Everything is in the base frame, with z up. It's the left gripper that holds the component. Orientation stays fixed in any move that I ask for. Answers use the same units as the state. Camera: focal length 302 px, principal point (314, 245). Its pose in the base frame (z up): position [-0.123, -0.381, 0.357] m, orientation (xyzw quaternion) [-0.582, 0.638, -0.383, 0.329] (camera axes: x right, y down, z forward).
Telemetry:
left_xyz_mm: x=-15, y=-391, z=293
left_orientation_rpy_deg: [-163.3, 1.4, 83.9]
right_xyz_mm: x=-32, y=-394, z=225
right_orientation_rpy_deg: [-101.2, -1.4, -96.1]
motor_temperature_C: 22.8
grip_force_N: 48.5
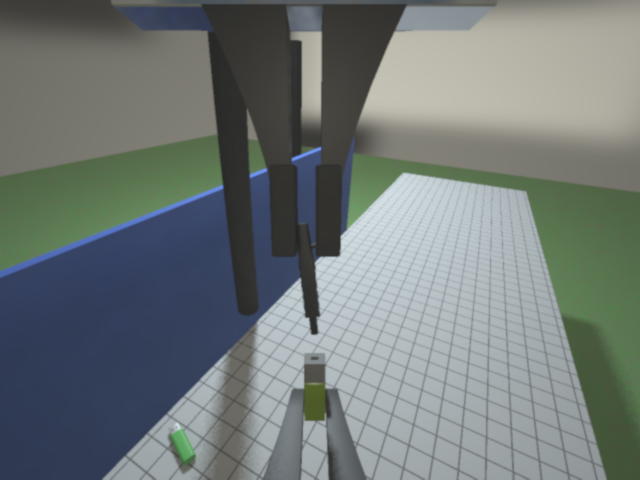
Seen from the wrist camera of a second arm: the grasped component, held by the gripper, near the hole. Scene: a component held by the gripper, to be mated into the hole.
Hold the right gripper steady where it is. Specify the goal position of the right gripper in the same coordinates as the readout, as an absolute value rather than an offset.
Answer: x=-32, y=-394, z=225

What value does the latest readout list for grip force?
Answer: 48.5 N
